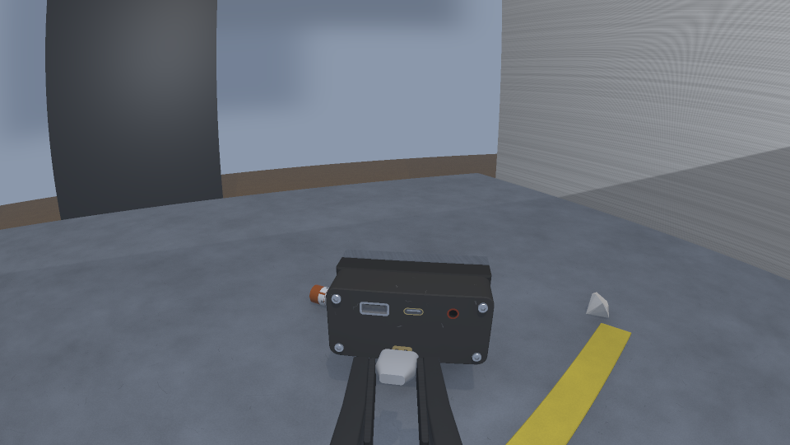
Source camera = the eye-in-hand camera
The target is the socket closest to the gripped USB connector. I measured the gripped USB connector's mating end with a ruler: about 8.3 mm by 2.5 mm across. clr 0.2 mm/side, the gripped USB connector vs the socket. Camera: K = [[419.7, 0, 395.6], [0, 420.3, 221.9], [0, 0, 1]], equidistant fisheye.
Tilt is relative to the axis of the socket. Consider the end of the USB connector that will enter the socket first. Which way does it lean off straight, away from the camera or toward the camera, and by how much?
Away from the camera, 6°
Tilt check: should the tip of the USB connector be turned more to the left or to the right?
left
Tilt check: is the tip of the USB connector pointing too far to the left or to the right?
right
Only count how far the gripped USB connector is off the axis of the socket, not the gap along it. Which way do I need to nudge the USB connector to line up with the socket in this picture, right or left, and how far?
Right, 2.2 mm
